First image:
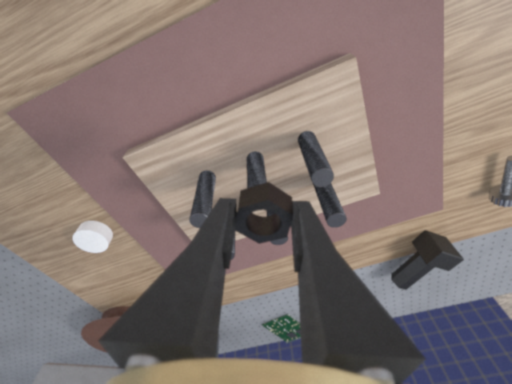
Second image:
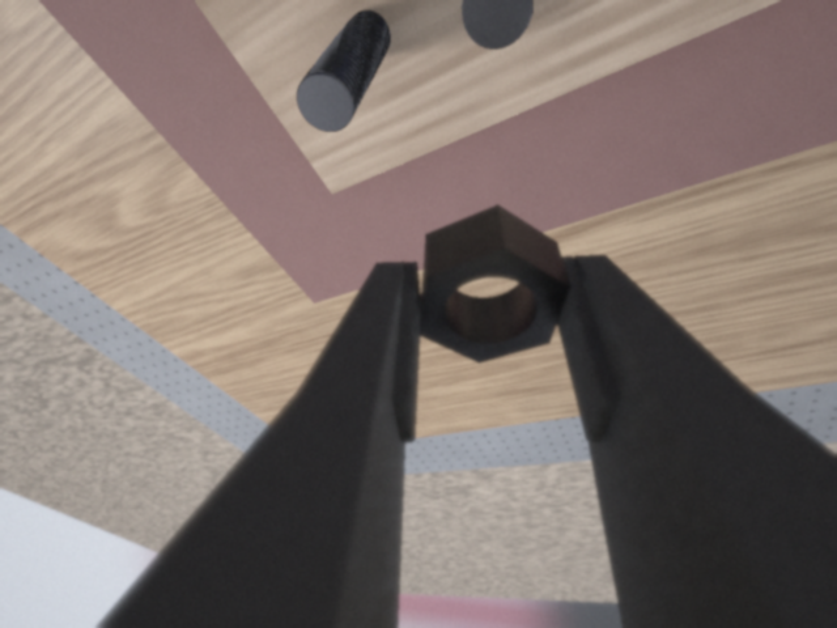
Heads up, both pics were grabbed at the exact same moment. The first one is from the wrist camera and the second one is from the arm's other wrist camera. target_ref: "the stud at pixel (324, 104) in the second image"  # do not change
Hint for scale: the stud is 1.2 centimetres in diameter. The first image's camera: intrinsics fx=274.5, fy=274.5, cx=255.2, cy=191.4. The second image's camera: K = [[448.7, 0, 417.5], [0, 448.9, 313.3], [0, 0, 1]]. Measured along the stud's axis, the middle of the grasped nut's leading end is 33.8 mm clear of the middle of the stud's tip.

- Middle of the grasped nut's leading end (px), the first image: (264, 204)
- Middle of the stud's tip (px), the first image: (322, 178)
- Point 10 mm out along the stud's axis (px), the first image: (327, 190)
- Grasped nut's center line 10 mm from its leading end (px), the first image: (263, 223)
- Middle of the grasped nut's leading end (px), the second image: (485, 266)
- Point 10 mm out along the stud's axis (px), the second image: (309, 127)
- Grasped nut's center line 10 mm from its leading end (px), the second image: (490, 312)
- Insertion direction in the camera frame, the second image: [0.13, -0.73, 0.68]
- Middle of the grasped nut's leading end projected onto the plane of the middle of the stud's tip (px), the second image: (489, 158)
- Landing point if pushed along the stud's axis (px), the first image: (259, 159)

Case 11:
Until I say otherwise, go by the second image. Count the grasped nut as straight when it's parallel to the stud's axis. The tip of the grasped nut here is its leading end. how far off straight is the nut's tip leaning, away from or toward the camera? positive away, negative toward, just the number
+4°

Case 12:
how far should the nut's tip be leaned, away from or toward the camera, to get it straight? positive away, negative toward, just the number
-4°

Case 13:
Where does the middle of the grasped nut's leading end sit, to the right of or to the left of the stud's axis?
Right

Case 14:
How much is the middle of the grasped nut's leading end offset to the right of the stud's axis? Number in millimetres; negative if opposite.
34.5

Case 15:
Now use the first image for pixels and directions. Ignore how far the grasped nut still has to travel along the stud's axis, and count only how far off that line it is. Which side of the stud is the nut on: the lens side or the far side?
the lens side

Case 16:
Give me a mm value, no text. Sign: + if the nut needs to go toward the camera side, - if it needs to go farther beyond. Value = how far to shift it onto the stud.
-21.1
